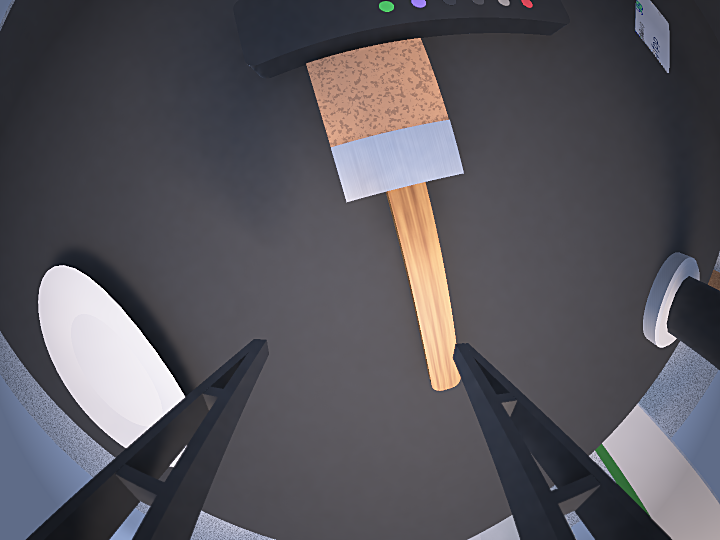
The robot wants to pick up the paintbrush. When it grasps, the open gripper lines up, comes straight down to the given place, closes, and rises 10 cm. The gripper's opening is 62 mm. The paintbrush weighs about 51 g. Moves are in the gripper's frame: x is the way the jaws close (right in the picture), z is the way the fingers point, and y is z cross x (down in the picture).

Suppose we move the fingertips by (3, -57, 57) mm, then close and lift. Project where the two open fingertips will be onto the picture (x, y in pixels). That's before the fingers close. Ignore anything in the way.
(304, 173) and (435, 176)

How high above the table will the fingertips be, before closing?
7 mm

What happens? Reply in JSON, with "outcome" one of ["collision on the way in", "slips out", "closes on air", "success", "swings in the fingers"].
{"outcome": "collision on the way in"}

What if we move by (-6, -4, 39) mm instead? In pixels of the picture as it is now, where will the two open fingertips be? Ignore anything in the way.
(279, 292) and (417, 295)

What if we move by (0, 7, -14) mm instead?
(258, 389) and (461, 393)
